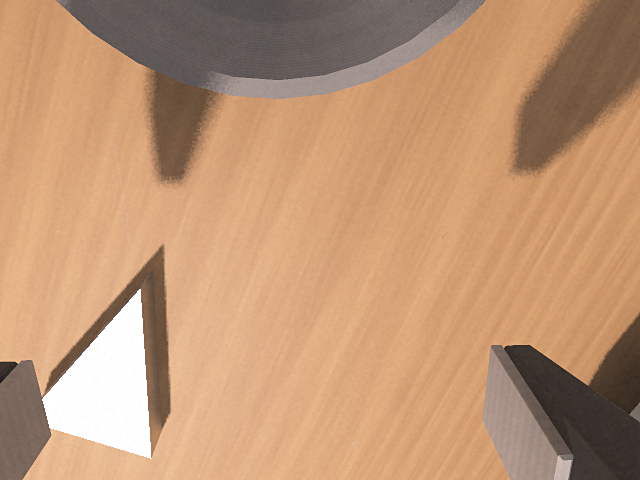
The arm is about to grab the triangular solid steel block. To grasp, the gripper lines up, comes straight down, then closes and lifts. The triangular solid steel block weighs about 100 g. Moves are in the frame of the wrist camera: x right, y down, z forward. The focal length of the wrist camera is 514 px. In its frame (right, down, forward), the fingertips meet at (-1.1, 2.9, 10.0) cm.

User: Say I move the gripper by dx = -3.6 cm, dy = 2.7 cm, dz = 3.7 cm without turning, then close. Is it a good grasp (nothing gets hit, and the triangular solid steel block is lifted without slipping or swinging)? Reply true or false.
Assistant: false
